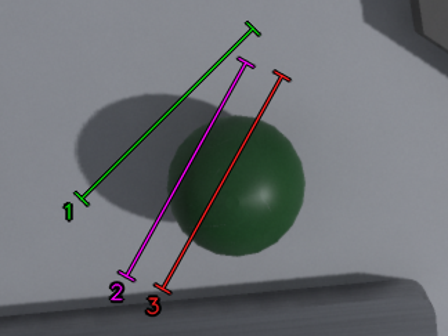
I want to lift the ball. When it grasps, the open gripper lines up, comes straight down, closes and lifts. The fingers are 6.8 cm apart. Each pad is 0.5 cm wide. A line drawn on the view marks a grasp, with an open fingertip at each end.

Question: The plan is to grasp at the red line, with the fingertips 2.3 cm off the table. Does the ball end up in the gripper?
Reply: Yes
